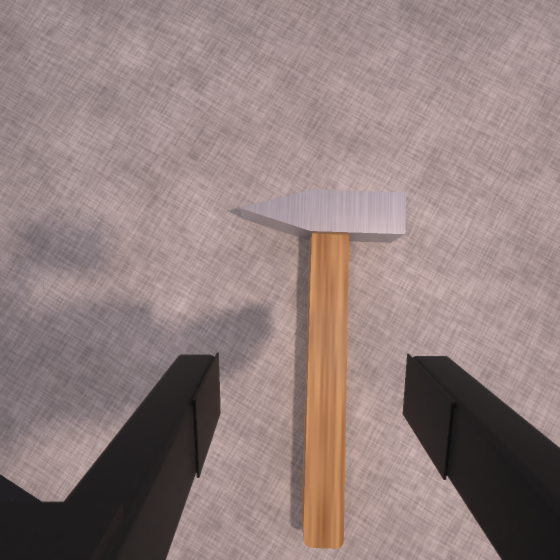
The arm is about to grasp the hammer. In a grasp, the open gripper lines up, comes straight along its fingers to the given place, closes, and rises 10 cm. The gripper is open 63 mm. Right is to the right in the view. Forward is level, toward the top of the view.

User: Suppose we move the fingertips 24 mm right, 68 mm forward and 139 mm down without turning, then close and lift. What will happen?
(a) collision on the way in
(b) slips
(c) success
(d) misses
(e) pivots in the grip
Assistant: c

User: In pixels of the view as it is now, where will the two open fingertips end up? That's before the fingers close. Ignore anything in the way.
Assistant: (286, 254) and (366, 254)

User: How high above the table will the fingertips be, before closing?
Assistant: 16 mm

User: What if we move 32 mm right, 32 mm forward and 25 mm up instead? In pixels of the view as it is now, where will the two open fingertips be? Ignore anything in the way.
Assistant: (320, 285) and (553, 286)

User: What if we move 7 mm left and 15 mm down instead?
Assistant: (208, 373) and (370, 374)

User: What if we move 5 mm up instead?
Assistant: (217, 386) and (409, 387)

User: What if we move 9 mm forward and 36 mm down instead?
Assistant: (235, 344) and (373, 345)

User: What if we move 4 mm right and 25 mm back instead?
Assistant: (231, 458) and (419, 460)

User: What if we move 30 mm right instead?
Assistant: (308, 383) and (494, 384)
